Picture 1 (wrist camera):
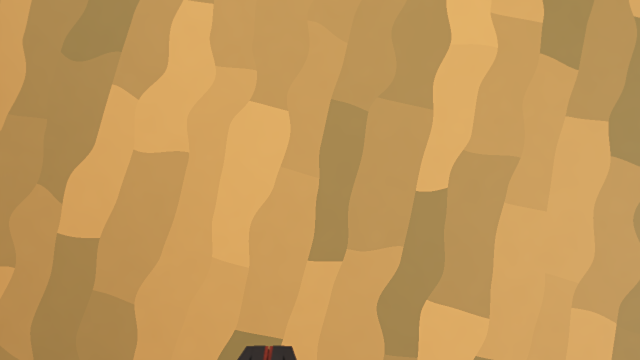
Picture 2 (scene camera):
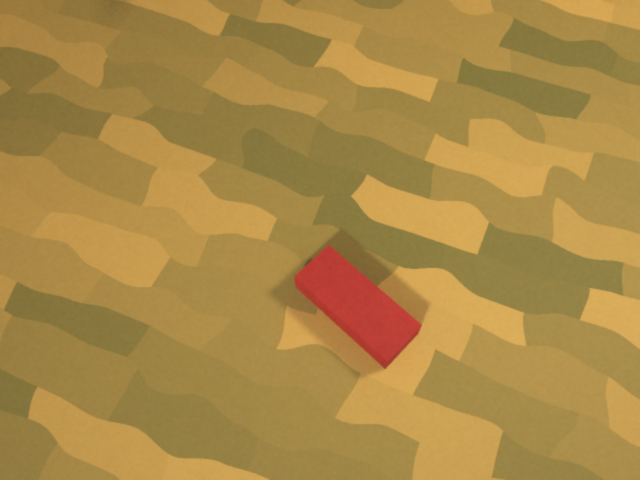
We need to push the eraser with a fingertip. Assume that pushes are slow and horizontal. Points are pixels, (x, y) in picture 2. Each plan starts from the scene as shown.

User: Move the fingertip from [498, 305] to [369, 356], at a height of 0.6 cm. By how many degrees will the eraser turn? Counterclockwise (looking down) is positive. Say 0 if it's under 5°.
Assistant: -37

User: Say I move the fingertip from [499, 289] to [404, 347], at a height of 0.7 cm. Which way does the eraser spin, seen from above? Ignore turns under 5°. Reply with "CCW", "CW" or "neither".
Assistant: CW

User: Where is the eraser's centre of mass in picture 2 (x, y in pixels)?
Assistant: [356, 305]

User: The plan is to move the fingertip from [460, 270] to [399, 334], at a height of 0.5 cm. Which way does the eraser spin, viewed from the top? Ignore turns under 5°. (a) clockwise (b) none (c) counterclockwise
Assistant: a

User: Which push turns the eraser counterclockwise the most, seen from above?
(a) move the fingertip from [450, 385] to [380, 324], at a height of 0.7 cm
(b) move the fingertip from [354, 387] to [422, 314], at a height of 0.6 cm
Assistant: (b)

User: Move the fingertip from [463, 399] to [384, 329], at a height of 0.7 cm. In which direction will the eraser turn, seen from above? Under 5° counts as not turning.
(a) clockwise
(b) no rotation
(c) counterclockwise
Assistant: b

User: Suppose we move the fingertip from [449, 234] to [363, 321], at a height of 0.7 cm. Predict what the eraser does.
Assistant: It slides, and turns clockwise by about 35° (seen from above).

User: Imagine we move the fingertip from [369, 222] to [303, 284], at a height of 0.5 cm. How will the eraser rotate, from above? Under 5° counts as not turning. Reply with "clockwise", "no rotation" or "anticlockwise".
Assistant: anticlockwise

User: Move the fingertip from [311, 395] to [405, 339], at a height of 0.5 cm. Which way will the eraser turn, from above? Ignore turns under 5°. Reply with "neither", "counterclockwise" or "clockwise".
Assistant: counterclockwise

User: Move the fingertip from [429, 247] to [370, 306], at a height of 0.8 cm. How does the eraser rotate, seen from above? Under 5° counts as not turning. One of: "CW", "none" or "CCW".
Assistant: CW
